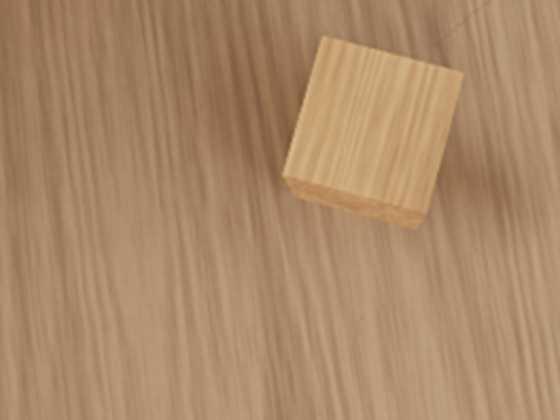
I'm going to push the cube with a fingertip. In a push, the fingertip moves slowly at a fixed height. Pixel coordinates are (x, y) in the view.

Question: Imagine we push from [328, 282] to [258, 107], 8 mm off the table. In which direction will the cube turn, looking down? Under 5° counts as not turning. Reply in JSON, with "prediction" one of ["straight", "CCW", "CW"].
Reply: {"prediction": "CW"}

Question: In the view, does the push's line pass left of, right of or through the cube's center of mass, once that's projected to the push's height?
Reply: Left of it

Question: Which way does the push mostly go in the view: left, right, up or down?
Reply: up
